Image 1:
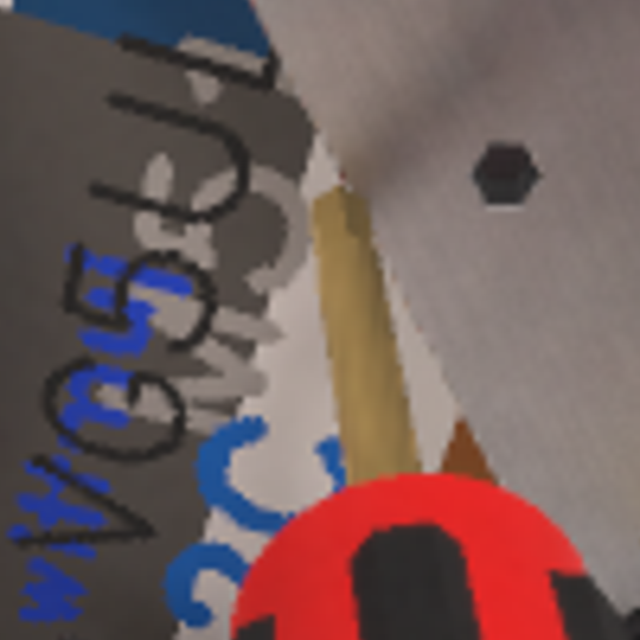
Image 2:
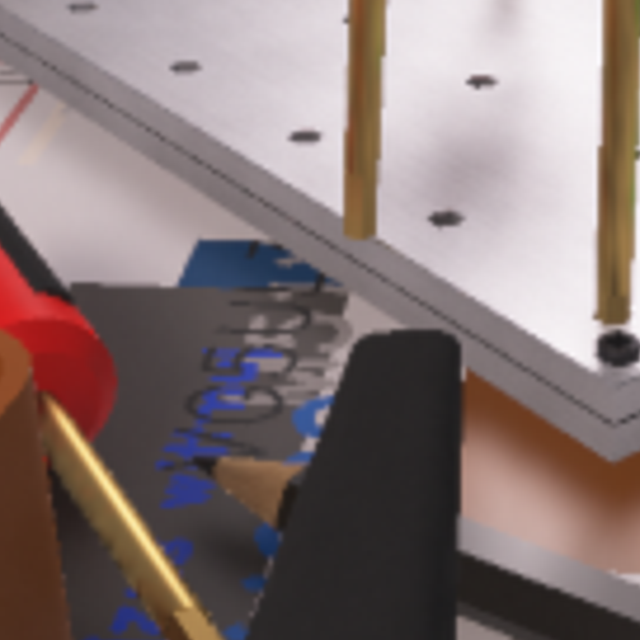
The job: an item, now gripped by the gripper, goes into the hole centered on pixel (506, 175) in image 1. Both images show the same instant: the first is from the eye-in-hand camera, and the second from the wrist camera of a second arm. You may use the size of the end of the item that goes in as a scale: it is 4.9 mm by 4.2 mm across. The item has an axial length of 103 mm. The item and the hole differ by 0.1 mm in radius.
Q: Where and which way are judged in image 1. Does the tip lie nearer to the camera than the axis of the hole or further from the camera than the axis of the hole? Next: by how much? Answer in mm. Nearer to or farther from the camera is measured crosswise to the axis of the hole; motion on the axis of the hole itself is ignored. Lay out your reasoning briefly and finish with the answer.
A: Image 1: tip at (338, 214), hole at (506, 175)
Image 2: tip at (358, 234), hole at (446, 218)
Let g be the gap along the axis, d the offset away from image 1's camera, and s the offset to the right in image 1
s ≈ -13.0 mm
In image 1 it looks 0.5 mm out along the axis: 0.37 g + 0.93 d + 0.09 s = 0.5
In image 2 it looks -2.0 mm out along the axis: 0.89 g - 0.44 d + 0.12 s = -2.0
Solving: g = 0.3 mm, d = 1.7 mm
Final answer: further, 1.7 mm

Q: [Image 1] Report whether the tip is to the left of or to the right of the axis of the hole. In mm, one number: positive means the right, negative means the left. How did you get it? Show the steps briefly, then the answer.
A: Tip at (338, 214), hole at (506, 175)
Gap along the axis ≈ 0.3 mm
Pushed straight in, it lands at (338, 212)
Its miss has a component of 169.7 px to the left
Scale that way ≈ 13.07 px/mm
Offset = 169.7 / 13.07 = 13.0 mm
Final answer: -13.0

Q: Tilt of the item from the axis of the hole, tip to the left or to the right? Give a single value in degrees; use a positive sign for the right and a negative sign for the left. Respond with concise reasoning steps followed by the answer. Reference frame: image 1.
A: Tip at (338, 214)
50 mm back along its center line: (398, 553)
If it were straight, that would be at (336, 550)
The difference has a component of 60.8 px to the right
At about 16.6 px/mm, that's 60.8 / 16.6 = 3.7 mm
Its rear end leans asin(3.7 / 50) = 4° that way, so its tip points to the left
Final answer: -4

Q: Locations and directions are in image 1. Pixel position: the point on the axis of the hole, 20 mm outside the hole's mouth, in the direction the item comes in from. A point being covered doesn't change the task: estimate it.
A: (521, 288)

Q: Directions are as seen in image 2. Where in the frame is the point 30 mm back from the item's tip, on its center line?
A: (367, 29)

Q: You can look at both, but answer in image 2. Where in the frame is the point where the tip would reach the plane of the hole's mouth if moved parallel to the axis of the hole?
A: (358, 235)

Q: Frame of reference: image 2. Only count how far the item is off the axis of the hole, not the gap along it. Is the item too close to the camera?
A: Yes.

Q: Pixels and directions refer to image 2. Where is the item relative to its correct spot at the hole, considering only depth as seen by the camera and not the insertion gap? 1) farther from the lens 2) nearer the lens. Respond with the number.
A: 2

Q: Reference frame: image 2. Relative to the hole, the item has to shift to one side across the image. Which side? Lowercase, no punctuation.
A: right

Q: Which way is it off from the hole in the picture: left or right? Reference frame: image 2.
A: Left
